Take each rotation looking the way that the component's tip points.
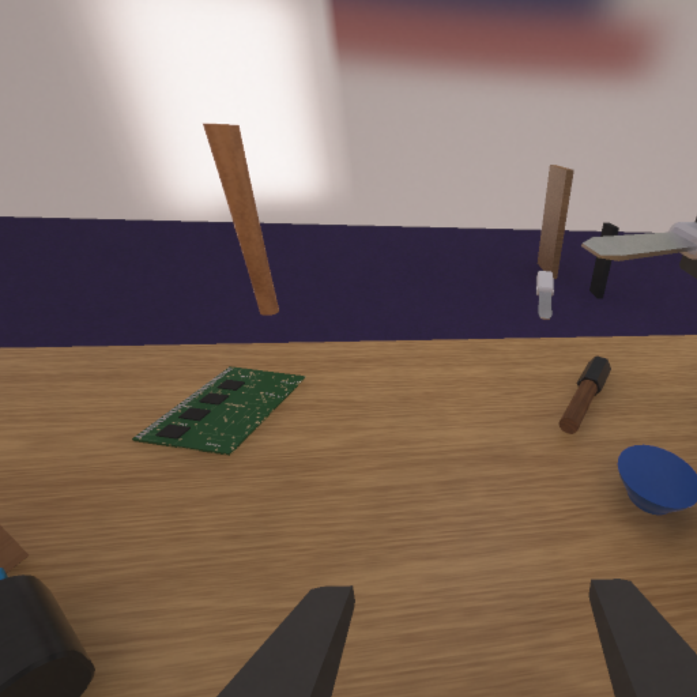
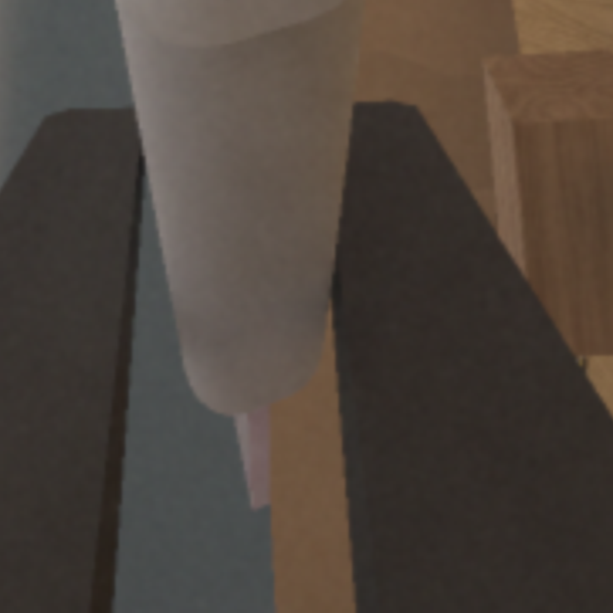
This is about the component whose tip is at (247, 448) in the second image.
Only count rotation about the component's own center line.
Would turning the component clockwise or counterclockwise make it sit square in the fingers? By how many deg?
Clockwise, 14 deg

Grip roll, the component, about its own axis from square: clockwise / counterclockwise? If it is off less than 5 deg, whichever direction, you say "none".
Counterclockwise

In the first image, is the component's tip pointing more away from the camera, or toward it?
Toward
